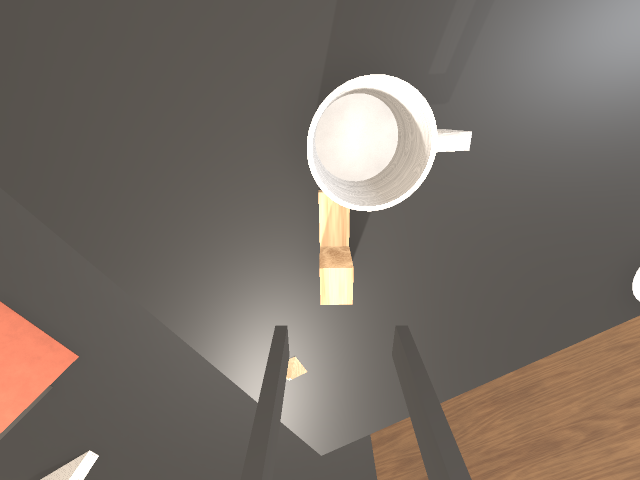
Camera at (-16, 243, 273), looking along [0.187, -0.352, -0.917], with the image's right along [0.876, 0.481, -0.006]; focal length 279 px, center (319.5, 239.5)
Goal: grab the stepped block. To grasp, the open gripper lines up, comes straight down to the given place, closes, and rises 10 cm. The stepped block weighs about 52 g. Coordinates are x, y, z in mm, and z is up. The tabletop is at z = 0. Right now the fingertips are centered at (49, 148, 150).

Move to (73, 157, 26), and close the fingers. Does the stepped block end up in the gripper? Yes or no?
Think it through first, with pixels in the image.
Open fingertips: (329, 250) and (389, 250)
Their height above the table: 26 mm
Way in: a finger hits the stepped block at (323, 267).
Answer: No

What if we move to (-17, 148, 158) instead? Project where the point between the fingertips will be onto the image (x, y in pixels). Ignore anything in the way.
(227, 300)

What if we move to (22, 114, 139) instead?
(275, 346)
